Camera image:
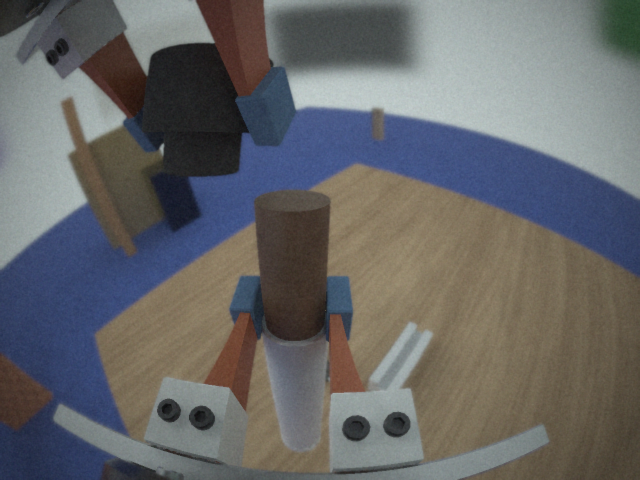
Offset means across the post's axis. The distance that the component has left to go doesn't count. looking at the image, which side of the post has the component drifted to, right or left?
left
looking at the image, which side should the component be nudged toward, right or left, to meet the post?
right
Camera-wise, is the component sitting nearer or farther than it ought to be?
farther
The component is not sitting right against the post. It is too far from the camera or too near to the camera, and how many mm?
Too far from the camera, by 19.7 mm.
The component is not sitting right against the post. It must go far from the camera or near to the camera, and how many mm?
Near to the camera, by 19.7 mm.
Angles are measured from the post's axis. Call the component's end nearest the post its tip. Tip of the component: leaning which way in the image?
Left
